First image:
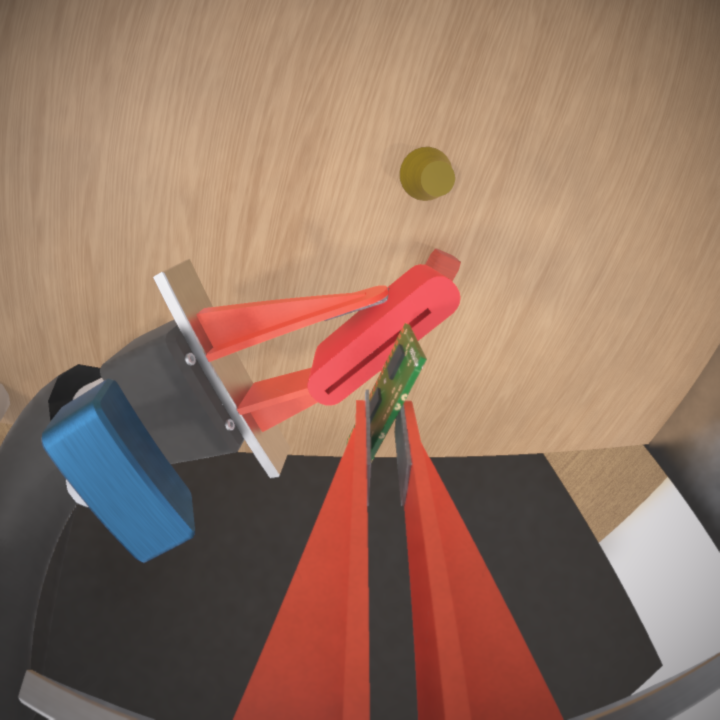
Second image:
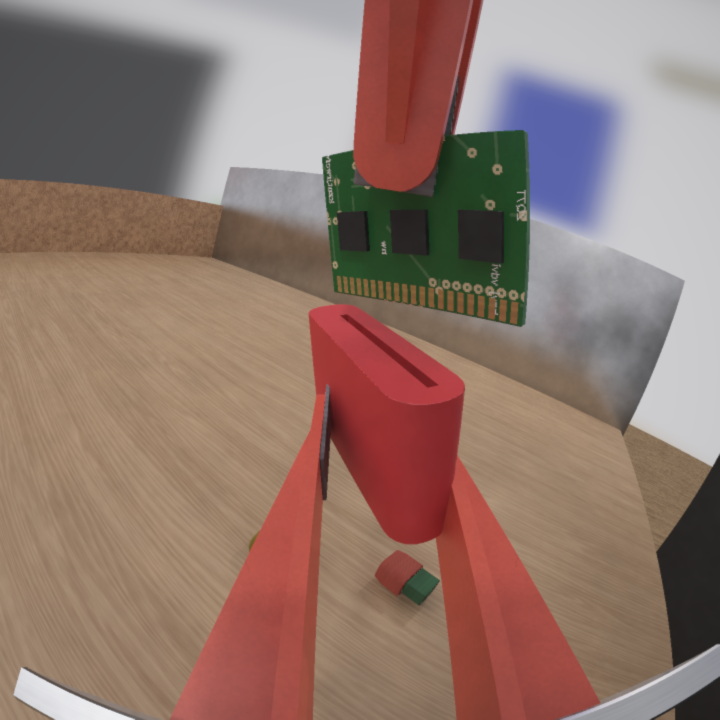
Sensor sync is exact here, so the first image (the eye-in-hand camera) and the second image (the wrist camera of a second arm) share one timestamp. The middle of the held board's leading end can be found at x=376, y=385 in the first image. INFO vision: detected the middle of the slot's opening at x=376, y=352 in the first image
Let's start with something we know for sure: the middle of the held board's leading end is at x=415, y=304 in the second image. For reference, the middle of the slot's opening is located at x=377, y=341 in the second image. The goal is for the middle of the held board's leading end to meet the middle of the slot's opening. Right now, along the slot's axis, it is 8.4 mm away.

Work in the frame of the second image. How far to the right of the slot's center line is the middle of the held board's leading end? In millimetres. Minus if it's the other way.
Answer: 7.5
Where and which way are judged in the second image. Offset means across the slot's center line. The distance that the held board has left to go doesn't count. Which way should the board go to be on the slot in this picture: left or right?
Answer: left
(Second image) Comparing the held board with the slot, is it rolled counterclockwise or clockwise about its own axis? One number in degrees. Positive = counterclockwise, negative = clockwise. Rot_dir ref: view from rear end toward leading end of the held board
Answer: 26
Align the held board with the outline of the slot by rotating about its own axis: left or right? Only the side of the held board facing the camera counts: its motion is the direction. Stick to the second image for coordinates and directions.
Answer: left
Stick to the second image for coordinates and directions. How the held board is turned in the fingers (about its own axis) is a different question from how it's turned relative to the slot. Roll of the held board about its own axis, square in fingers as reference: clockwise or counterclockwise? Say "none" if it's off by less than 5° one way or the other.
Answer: clockwise
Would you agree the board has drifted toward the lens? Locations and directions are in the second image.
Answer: Yes
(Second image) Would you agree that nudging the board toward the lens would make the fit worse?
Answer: Yes
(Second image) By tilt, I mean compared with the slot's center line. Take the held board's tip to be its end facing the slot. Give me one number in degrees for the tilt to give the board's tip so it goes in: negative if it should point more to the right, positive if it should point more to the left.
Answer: +2°
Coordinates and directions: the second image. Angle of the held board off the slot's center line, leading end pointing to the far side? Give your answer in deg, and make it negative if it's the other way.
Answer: 1
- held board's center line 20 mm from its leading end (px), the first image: x=379, y=416
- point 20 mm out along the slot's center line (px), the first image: x=381, y=378
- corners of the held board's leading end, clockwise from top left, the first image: x=404, y=323, x=409, y=325, x=351, y=440, x=347, y=439
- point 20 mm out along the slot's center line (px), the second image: x=375, y=243
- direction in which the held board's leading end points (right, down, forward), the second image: [0.08, 0.90, 0.43]
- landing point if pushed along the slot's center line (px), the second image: x=414, y=345
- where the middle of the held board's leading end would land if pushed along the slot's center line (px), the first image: x=374, y=374
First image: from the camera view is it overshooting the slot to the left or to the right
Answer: to the left
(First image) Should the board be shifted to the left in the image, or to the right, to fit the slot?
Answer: It should be shifted to the right.
